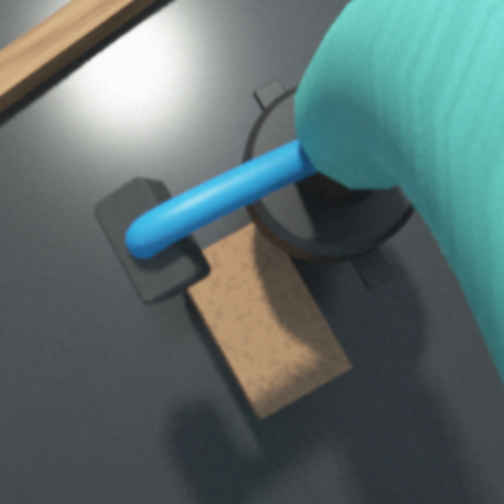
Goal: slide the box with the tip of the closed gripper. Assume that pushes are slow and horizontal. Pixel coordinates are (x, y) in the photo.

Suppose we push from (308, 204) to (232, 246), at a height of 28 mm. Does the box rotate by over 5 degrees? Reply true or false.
true
